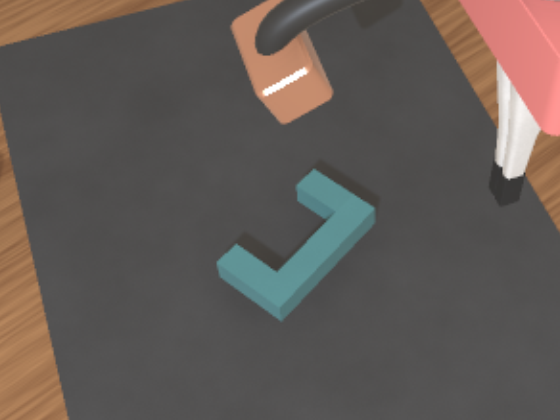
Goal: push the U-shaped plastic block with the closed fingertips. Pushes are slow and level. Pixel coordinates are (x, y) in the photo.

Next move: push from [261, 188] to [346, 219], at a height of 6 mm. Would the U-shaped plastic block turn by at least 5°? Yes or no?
Yes
